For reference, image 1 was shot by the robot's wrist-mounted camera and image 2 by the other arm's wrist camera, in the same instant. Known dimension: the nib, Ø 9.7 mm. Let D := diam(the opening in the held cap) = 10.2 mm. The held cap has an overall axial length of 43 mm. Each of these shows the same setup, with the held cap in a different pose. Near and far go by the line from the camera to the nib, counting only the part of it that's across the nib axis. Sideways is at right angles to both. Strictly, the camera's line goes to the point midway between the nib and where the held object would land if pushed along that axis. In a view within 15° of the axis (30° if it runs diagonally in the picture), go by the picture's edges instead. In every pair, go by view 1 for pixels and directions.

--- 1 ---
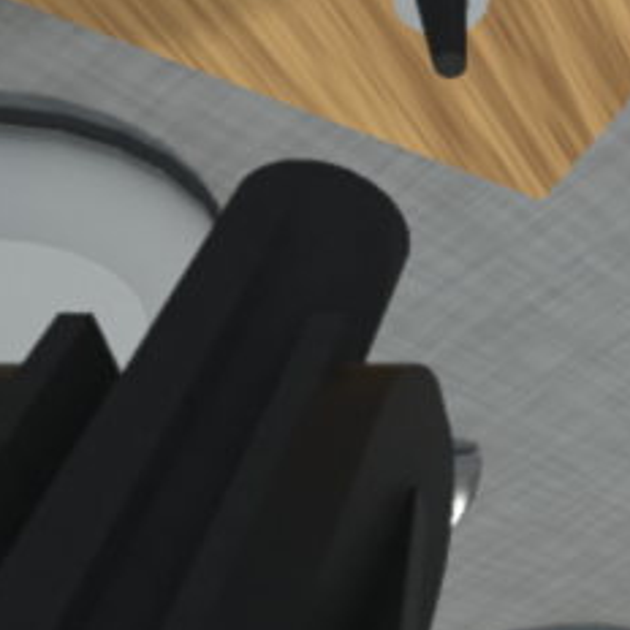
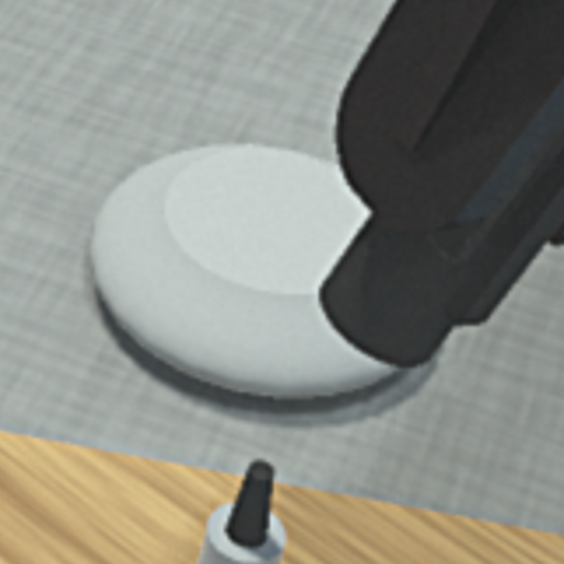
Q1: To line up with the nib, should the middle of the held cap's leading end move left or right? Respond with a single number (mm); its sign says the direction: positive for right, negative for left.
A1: +11

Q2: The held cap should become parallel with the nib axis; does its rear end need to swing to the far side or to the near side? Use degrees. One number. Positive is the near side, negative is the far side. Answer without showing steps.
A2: -5.7

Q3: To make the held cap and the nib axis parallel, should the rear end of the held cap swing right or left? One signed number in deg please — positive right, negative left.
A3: +17.3
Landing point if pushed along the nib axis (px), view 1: (320, 80)
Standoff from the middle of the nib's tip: 18 mm

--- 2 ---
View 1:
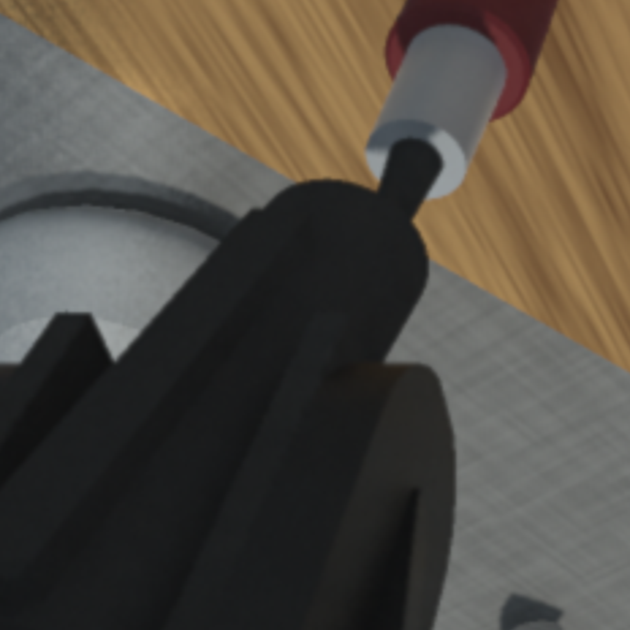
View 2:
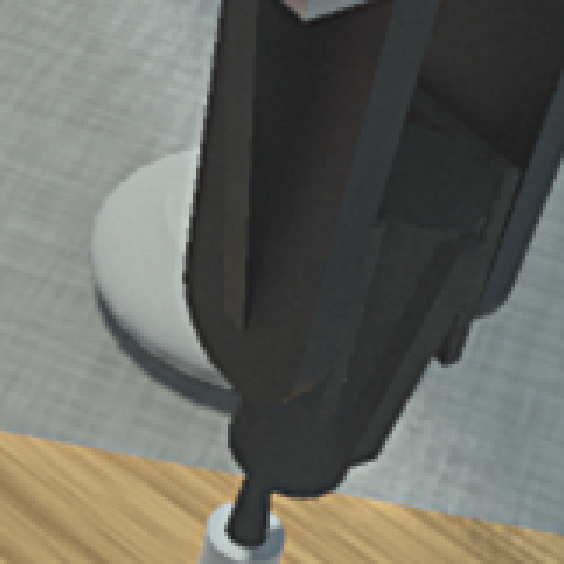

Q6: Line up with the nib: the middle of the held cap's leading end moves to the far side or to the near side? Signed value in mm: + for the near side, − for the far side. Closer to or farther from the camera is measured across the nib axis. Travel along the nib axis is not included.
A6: -1

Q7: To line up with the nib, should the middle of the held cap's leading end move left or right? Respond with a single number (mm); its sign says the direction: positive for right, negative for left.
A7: +2

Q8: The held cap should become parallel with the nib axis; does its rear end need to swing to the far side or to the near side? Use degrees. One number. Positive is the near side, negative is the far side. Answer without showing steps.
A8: -6.2

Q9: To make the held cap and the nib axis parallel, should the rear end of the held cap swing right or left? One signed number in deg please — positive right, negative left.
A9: +6.1
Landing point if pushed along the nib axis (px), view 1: (360, 219)
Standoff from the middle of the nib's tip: 4 mm

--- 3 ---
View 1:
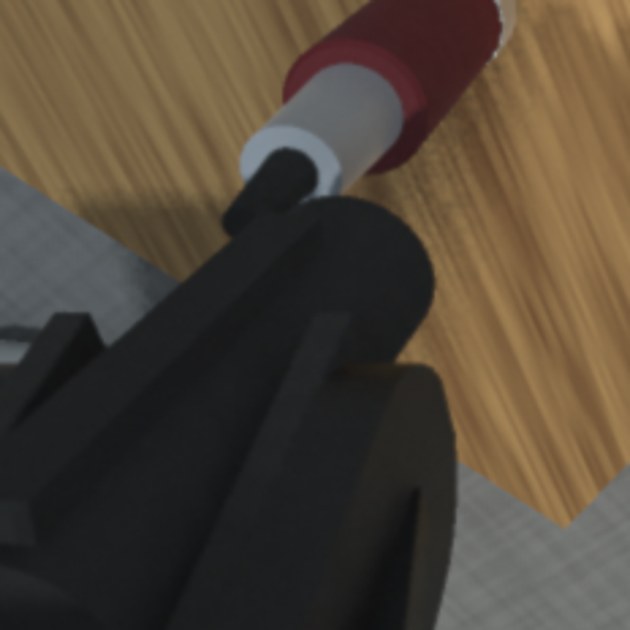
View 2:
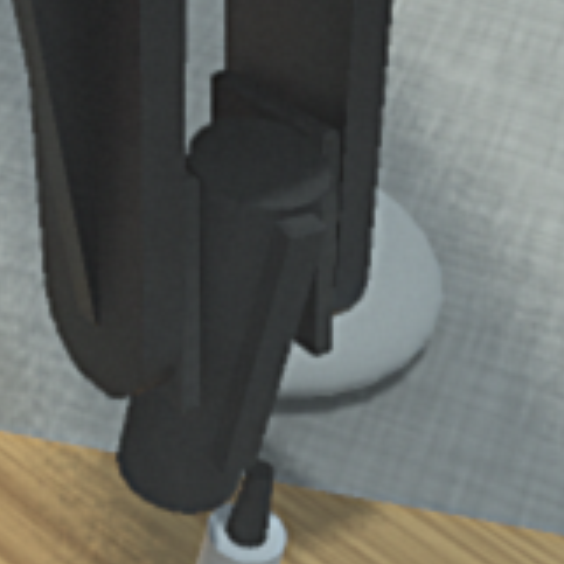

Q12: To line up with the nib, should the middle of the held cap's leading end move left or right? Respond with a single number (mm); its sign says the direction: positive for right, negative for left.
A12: -9

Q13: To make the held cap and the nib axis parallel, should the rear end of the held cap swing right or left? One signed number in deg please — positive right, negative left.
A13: +2.5
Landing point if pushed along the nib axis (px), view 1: (356, 265)
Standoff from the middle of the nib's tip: 1 mm

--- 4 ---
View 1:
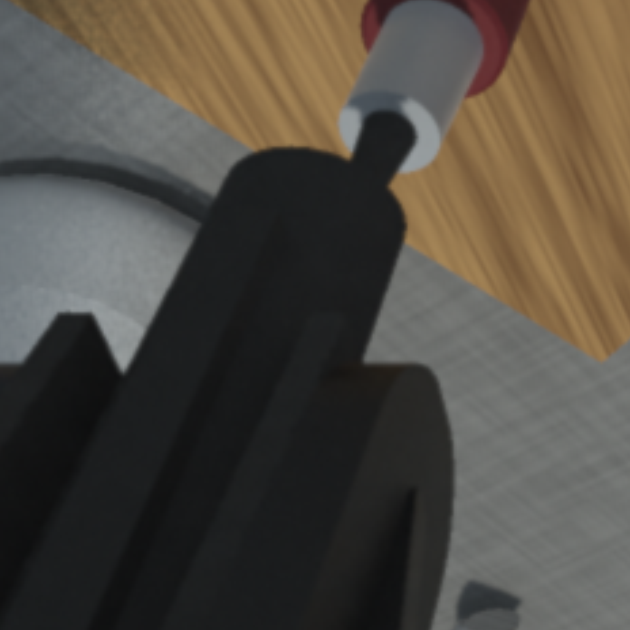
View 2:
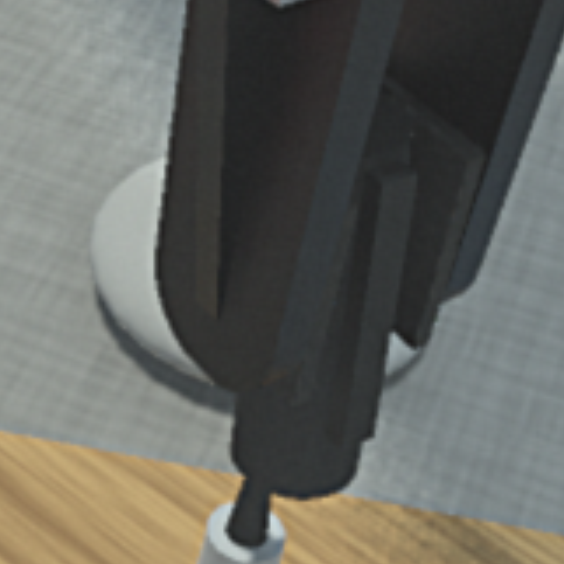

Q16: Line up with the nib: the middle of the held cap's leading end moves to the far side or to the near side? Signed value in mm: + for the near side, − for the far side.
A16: -3

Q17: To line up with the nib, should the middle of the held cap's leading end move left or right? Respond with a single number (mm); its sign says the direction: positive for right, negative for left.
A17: +2

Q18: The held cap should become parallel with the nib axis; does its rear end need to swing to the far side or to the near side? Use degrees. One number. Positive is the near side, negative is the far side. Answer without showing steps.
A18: +5.5

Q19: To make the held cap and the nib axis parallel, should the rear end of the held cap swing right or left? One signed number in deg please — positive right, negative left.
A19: -3.2
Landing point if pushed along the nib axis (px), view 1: (337, 171)
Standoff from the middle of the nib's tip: 5 mm

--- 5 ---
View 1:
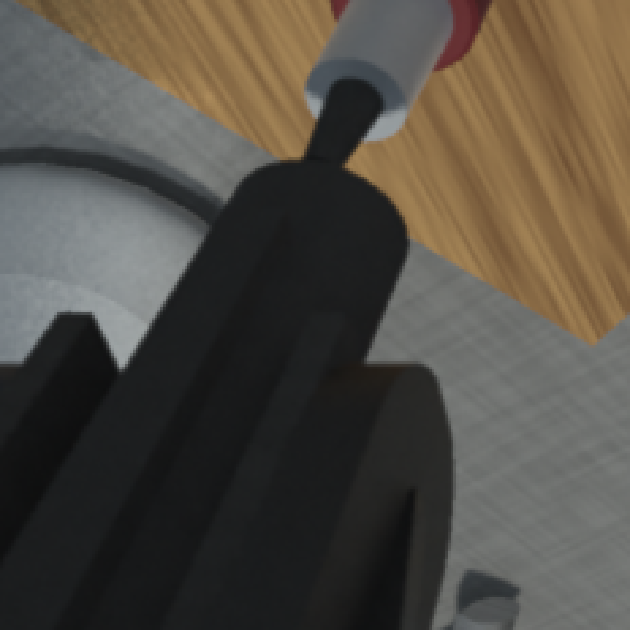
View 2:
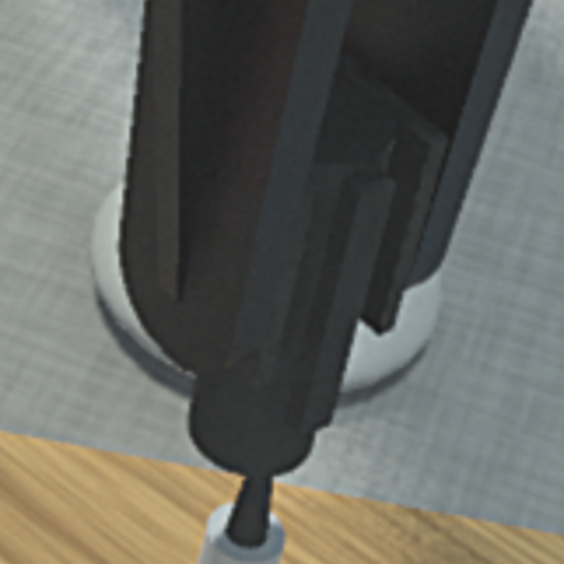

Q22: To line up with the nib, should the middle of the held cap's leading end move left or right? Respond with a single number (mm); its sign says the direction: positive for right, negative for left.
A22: -2

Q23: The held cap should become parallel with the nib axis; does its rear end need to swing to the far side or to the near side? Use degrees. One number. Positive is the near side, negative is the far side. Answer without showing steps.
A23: -0.3

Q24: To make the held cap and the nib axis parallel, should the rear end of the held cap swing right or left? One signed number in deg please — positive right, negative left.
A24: 0.0
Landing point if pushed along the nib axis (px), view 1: (345, 181)
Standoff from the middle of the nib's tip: 6 mm

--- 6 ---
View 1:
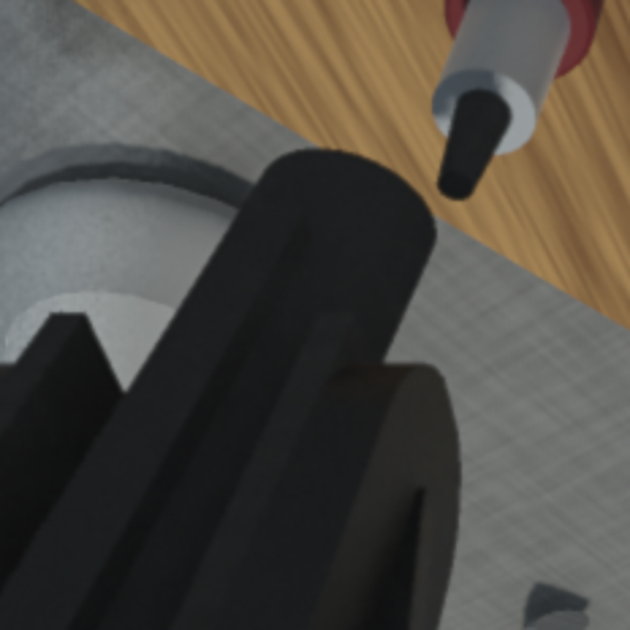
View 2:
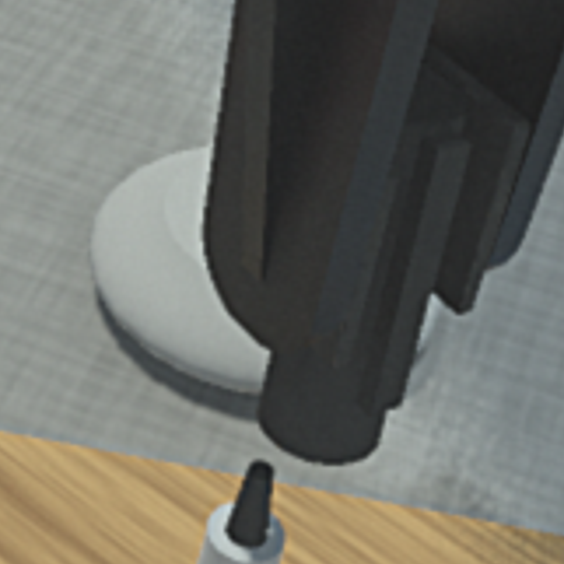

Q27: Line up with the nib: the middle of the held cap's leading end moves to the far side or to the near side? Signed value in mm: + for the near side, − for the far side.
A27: +4

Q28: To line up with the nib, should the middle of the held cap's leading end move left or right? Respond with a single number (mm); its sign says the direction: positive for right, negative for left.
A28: +6

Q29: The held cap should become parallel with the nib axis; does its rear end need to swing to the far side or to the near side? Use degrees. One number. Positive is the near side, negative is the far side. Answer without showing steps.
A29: +7.3

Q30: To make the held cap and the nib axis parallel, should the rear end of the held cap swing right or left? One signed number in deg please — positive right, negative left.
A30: +1.7
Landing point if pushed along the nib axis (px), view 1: (361, 189)
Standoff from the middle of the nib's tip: 3 mm
